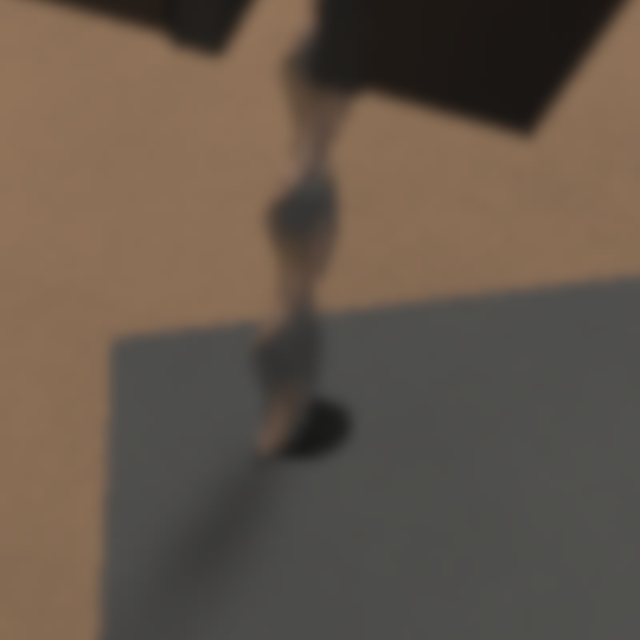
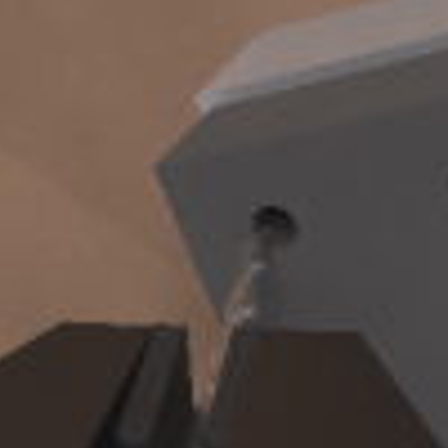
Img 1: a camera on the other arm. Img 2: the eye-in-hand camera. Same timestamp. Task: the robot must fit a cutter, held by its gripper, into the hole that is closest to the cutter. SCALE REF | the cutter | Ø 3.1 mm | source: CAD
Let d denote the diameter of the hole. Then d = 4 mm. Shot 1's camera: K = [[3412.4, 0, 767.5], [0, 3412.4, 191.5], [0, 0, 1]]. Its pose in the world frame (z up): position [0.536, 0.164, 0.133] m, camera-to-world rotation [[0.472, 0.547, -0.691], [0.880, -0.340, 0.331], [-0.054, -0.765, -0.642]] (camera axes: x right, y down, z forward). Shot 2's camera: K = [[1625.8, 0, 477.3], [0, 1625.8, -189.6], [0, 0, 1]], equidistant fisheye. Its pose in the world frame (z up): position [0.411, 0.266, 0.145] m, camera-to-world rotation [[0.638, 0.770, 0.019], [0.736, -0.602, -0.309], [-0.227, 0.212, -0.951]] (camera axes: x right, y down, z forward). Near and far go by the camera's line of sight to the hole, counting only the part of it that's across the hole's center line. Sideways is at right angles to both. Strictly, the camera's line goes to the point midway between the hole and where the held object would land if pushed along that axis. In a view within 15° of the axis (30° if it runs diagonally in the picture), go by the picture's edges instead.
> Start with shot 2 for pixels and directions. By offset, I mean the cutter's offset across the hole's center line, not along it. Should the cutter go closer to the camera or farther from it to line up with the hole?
Closer
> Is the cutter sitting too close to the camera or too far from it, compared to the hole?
Too far
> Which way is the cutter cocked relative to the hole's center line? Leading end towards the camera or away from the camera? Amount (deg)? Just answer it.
9° away
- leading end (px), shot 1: (276, 442)
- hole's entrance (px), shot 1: (307, 428)
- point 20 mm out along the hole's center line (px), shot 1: (235, 63)
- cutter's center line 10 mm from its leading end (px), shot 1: (295, 275)
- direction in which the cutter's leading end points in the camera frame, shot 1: [-0.17, 0.74, 0.65]
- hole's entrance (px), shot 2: (274, 227)
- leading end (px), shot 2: (264, 242)
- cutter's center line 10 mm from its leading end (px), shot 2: (248, 299)
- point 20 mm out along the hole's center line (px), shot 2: (182, 346)
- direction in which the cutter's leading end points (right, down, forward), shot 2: [0.00, -0.19, 0.98]
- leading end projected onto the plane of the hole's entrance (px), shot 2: (265, 240)
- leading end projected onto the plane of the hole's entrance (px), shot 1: (277, 448)
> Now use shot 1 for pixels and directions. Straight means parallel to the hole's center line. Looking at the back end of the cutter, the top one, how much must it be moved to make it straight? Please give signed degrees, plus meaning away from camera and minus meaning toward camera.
+5°
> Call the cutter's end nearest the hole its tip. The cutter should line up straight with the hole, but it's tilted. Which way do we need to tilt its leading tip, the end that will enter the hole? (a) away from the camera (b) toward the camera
b
